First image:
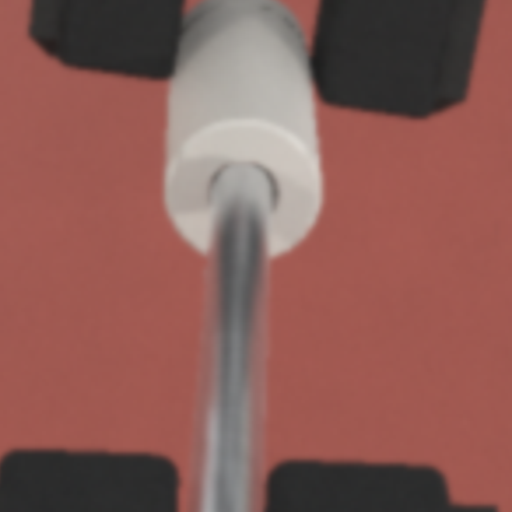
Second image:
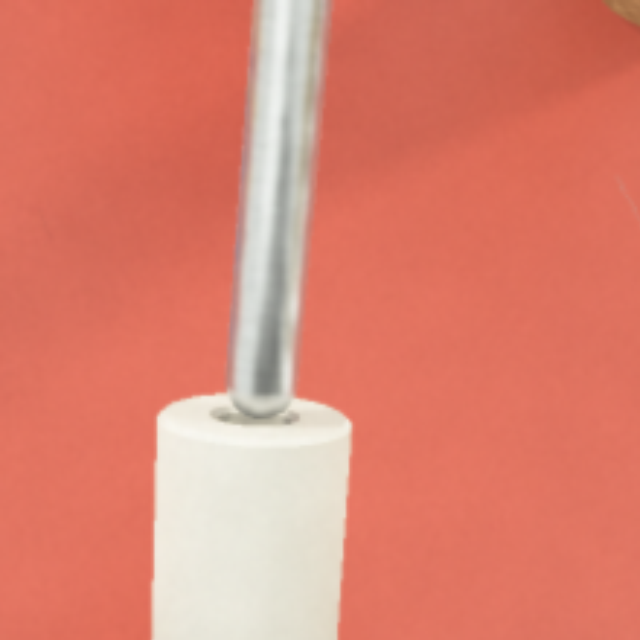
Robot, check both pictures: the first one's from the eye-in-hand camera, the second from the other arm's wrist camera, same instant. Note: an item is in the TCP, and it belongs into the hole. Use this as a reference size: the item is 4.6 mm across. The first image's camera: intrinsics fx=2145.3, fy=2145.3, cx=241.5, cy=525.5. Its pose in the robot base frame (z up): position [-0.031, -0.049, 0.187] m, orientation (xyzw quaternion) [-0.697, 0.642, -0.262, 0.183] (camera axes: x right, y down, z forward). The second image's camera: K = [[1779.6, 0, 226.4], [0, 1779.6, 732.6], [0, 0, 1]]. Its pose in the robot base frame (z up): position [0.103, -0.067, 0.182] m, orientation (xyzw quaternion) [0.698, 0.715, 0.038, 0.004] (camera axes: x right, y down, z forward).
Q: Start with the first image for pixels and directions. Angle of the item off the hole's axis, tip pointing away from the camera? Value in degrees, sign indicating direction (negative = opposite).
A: 0

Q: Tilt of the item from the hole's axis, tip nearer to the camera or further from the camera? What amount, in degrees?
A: 0°

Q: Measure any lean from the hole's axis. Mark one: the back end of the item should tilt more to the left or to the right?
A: right

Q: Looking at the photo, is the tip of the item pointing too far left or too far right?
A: It's pointing too far right.

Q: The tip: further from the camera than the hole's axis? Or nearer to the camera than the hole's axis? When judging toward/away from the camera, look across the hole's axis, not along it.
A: nearer

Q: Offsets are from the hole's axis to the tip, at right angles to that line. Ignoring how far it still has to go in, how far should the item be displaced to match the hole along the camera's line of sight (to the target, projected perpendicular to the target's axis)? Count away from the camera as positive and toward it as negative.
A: +1.2 mm
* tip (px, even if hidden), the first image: (243, 180)
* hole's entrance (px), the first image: (243, 194)
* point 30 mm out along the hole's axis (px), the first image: (248, 381)
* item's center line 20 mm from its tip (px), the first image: (236, 296)
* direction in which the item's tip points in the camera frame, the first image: [0.02, -0.54, 0.84]
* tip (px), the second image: (258, 417)
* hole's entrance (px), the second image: (254, 415)
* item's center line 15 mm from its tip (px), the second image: (279, 166)
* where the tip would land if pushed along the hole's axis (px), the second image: (258, 420)
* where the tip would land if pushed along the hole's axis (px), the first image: (242, 180)
